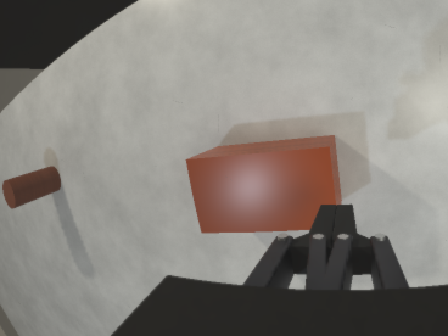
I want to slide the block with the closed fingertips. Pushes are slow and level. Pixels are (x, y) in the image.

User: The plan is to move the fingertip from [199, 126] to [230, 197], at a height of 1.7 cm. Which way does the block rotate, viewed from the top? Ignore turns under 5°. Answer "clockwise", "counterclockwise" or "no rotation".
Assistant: counterclockwise
